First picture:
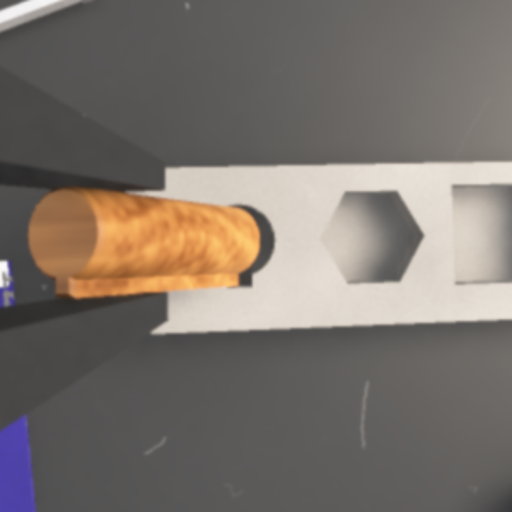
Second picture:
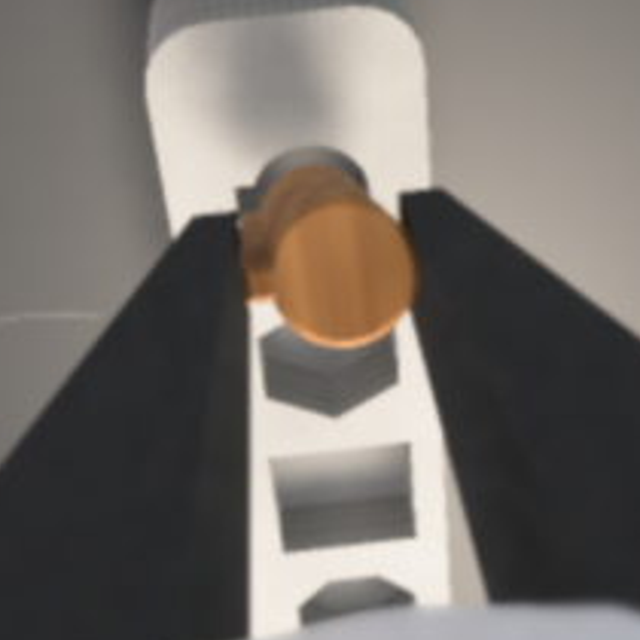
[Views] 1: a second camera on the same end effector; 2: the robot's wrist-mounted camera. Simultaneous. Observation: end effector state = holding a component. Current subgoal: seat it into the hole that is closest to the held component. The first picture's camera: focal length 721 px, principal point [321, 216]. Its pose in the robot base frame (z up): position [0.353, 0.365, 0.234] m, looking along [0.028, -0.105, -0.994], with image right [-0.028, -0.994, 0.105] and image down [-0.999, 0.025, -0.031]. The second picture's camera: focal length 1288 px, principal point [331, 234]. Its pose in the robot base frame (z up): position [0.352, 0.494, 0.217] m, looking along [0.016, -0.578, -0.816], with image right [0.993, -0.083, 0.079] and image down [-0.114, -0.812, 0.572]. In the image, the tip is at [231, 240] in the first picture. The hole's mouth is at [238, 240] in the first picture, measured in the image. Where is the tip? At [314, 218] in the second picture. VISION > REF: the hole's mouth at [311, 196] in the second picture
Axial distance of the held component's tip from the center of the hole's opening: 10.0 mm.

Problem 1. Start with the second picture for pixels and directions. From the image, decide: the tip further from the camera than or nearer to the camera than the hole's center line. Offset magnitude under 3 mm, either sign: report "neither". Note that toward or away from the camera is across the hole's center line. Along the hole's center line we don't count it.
neither
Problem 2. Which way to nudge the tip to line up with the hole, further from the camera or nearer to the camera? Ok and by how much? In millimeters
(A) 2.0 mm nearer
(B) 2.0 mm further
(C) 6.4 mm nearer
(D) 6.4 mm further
B
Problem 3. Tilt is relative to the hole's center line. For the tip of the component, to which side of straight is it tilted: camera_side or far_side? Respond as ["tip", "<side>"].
["tip", "far_side"]
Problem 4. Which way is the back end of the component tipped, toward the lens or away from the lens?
Toward the lens
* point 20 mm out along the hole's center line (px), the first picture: [237, 240]
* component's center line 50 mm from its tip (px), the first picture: [113, 235]
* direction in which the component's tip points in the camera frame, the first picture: [0.38, 0.05, 0.92]
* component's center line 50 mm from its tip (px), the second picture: [334, 257]
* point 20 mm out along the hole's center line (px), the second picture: [319, 261]
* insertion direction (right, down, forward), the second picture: [-0.08, -0.57, 0.82]
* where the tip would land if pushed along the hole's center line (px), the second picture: [310, 186]
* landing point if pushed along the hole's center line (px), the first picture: [231, 240]
